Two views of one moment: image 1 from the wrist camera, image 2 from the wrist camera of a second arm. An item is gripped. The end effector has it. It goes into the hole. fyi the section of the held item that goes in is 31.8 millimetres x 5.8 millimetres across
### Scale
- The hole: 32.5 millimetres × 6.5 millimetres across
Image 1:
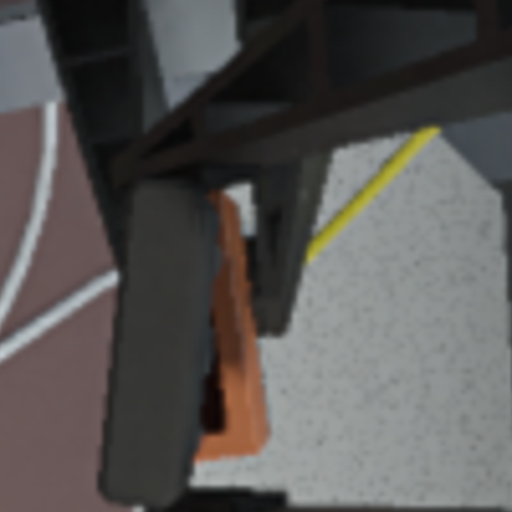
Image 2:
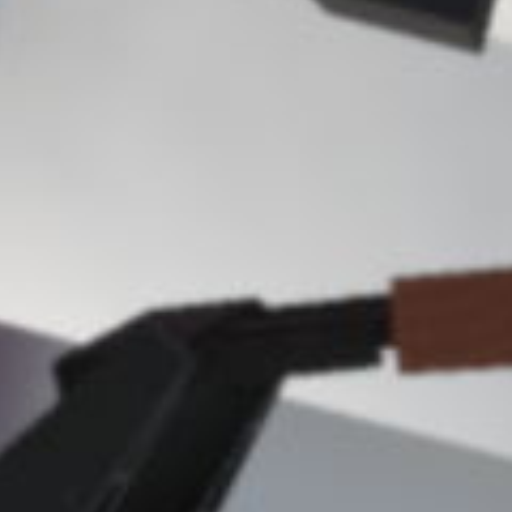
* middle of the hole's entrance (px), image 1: (193, 328)
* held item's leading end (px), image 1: (192, 349)
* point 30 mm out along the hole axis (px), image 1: (168, 328)
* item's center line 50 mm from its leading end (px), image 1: (153, 345)
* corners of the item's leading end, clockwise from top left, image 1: (182, 248), (222, 251), (201, 449), (162, 445)
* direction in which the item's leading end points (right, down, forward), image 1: [0.22, -0.07, 0.97]
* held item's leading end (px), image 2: (400, 326)
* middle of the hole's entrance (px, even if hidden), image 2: (433, 323)
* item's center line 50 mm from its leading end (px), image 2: (122, 354)
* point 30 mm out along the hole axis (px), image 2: (257, 336)
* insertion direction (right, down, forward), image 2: [0.96, -0.06, -0.26]
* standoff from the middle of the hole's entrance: 0.0064 m
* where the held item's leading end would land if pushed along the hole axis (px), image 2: (438, 323)
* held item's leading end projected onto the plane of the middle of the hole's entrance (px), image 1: (196, 348)

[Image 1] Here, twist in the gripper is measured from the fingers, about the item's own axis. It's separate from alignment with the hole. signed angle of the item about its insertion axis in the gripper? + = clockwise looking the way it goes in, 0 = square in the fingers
+11°

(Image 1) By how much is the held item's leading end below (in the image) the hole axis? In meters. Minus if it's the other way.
0.0031

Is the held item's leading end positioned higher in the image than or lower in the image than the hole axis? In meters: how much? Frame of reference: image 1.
lower, 0.0031 m

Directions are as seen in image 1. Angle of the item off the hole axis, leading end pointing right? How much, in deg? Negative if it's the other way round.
-1

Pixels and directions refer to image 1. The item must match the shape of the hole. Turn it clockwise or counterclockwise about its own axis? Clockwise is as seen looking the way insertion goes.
counterclockwise

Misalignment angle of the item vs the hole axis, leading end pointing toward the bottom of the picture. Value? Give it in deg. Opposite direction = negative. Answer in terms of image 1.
1

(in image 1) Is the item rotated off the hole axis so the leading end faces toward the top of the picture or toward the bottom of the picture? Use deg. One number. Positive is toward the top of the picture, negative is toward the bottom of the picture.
-1
